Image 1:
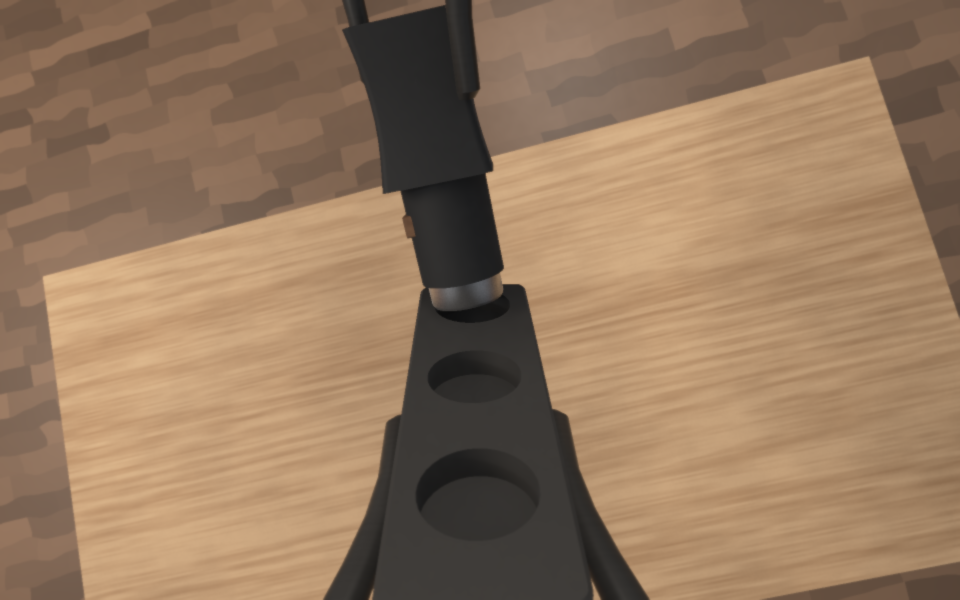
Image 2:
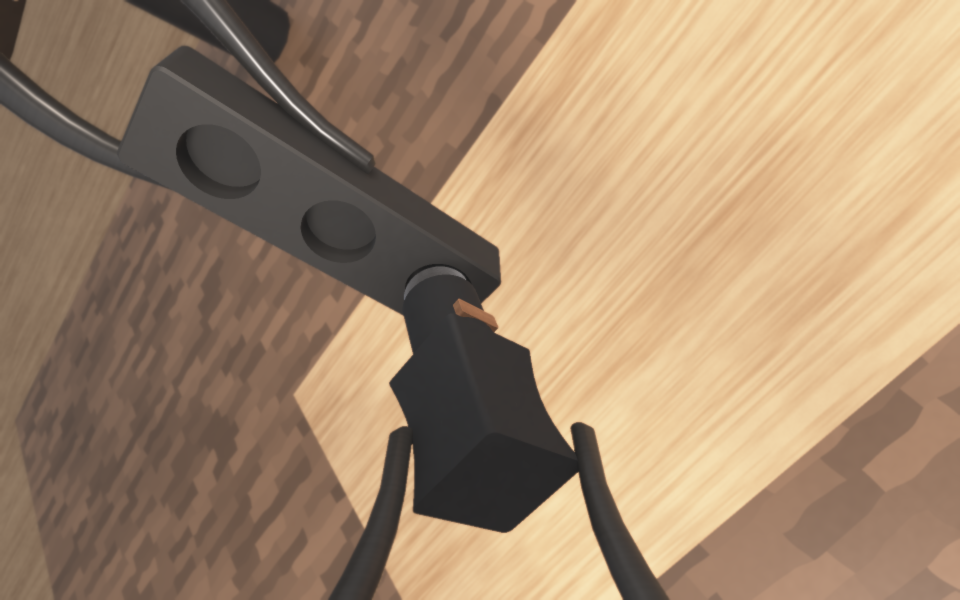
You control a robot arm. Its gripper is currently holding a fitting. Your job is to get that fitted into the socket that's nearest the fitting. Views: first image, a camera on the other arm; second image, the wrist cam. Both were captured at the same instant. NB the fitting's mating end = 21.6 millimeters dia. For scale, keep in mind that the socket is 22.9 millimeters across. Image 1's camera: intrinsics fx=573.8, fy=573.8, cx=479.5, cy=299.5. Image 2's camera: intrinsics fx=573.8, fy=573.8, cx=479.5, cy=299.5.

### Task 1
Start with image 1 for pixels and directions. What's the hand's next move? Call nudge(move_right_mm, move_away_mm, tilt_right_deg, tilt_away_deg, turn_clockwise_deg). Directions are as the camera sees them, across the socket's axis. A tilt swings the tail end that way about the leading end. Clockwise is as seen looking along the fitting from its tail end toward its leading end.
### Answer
nudge(1.1, 1.8, 10, -10, 0)
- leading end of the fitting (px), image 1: (468, 299)
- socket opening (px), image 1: (472, 304)
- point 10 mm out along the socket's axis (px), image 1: (471, 274)
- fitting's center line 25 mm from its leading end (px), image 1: (450, 216)
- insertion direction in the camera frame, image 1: [0.02, 0.90, 0.44]
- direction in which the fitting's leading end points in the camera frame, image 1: [0.20, 0.94, 0.27]
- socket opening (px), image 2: (439, 291)
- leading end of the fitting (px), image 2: (436, 292)
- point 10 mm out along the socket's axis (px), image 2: (437, 310)
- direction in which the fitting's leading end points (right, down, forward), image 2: [-0.25, -0.60, 0.76]
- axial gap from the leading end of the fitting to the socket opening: 2.9 mm
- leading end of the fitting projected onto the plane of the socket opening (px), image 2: (436, 286)
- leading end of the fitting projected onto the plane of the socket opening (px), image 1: (468, 307)
